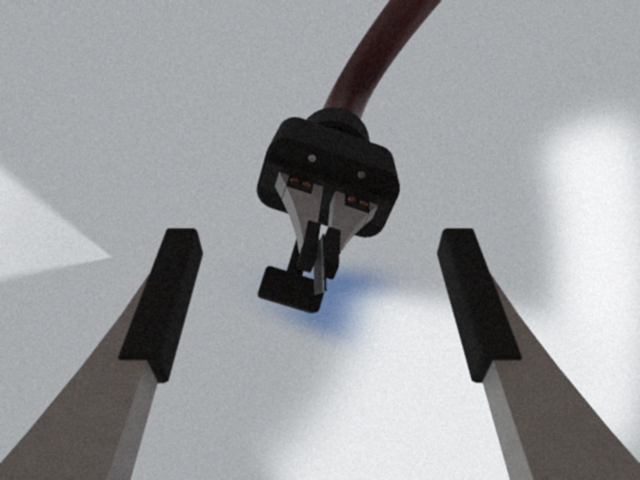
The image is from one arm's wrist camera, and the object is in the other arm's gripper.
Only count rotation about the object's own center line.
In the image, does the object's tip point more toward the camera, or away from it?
toward
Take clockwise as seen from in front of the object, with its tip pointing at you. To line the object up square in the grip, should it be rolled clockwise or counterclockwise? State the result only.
clockwise
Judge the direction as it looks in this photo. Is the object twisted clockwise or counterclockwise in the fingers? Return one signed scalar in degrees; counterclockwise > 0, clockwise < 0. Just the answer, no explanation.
19
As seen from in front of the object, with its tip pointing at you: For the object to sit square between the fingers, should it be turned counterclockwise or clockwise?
clockwise
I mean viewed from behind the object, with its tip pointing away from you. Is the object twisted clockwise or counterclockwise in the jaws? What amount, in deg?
clockwise, 19°
